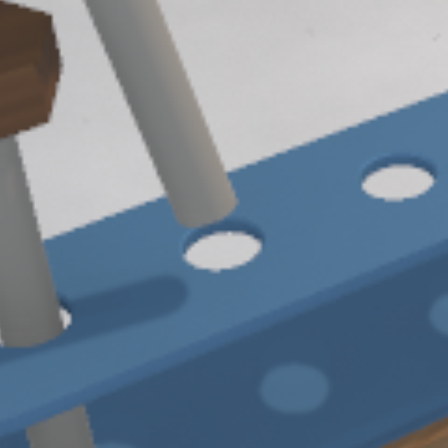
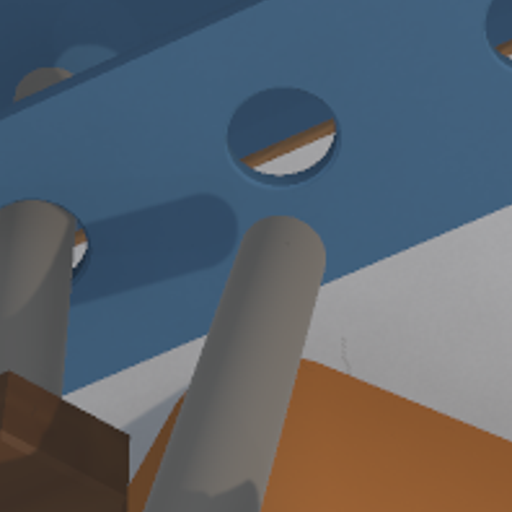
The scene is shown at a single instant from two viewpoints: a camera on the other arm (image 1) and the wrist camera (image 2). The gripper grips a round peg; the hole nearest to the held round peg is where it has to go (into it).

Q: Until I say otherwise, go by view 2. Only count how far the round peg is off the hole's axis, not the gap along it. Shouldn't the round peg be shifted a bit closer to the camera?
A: Yes
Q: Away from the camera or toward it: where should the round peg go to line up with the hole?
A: Toward it
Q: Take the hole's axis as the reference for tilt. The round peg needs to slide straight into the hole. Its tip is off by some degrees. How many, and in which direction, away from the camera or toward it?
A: 8 degrees, away from the camera.
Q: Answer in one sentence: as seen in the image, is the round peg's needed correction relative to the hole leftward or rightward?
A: Its needed correction is rightward.
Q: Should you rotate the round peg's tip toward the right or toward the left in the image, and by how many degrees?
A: Toward the left, 11°
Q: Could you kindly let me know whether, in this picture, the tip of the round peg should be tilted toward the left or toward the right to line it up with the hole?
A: The tip should be tilted toward the left.
